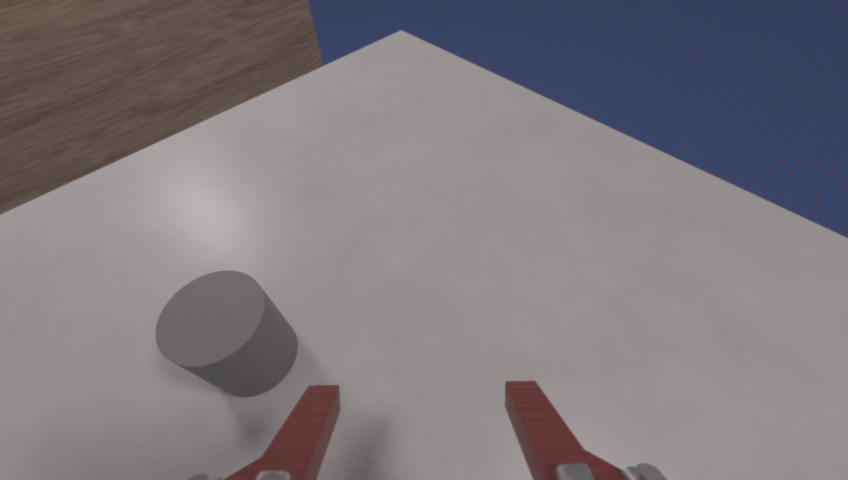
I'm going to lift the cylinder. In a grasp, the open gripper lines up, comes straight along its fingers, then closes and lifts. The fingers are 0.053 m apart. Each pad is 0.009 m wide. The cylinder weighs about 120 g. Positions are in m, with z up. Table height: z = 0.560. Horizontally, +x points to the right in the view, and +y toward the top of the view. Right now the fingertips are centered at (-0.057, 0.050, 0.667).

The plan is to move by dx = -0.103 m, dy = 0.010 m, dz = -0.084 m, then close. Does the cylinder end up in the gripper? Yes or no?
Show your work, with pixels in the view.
Open fingertips: (176, 415) and (277, 413)
Their height above the table: 0.023 m
Way in: clear.
Between the pads: nothing. They close 0.015 m to the side of it.
Answer: No
